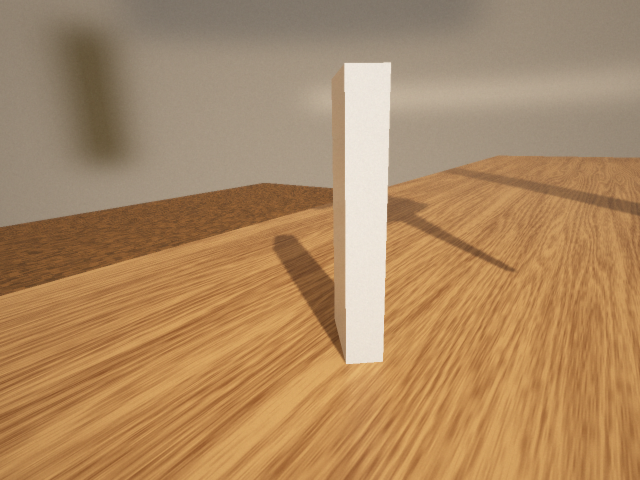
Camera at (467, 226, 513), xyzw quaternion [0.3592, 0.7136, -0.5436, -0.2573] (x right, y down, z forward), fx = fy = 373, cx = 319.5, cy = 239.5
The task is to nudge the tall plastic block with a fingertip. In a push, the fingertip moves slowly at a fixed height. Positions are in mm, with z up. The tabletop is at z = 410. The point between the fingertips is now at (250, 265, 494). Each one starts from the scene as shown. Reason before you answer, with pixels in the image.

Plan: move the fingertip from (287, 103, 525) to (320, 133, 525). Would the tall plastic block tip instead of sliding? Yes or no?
Center of mass: (356, 218)
Path: (342, 108) to (356, 101)
The push is 115 mm up, and the edge of the base is 21 mm past the center of mass.
Tipping takes table friction over about 0.2, and most tables have more.
Answer: Yes

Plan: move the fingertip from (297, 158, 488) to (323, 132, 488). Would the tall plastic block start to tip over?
Center of mass: (356, 218)
Path: (427, 185) to (349, 188)
The push is 78 mm up, and the edge of the base is 9 mm past the center of mass.
Tipping takes table friction over about 0.1, and most tables have more.
Answer: Yes.
